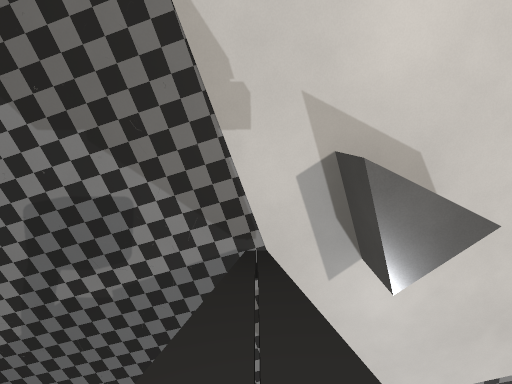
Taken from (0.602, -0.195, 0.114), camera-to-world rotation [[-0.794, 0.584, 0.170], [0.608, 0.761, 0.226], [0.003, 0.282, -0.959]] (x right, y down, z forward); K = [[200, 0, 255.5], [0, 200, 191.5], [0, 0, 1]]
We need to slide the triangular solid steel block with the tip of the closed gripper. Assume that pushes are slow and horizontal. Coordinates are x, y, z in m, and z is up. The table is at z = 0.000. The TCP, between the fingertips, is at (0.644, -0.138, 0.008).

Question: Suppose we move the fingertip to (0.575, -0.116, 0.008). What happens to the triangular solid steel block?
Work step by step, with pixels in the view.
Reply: The push goes from (256, 254) to (376, 216).
In the view, it goes mostly right.
The center of mass is at (397, 217). Projected to the push's height, it's at (387, 212).
The push's line passes through the center of mass.
Pushing right, through the center of mass, slides it with almost no turn.
Answer: It slides along with almost no turn.
